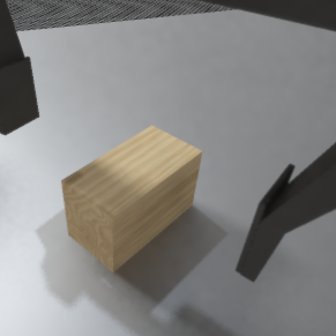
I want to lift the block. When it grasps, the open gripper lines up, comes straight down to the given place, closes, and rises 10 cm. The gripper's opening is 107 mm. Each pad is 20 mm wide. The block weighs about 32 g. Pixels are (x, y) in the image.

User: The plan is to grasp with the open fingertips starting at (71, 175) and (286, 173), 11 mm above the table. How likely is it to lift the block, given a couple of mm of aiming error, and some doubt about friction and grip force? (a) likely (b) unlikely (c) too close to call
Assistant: b
